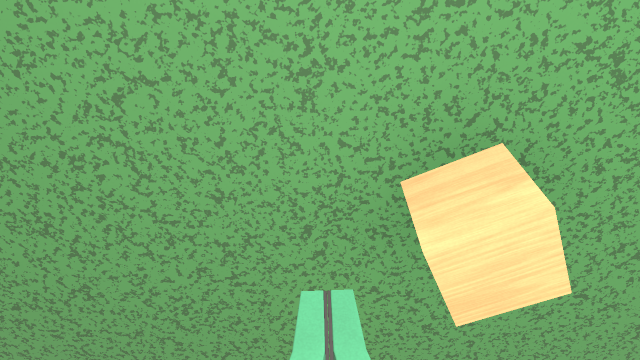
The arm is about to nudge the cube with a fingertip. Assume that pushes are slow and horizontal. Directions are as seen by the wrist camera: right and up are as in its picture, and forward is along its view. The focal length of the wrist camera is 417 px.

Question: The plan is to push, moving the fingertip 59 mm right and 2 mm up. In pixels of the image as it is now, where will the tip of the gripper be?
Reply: (505, 295)

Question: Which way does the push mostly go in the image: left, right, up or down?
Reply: right

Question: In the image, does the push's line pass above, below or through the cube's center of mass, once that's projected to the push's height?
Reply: Below it

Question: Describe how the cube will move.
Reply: It slides, and turns counterclockwise by about 45° (seen from above).

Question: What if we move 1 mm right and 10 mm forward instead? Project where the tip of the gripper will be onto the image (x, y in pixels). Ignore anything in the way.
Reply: (328, 292)

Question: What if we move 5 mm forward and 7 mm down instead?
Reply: (327, 315)

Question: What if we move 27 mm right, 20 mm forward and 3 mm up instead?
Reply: (397, 277)
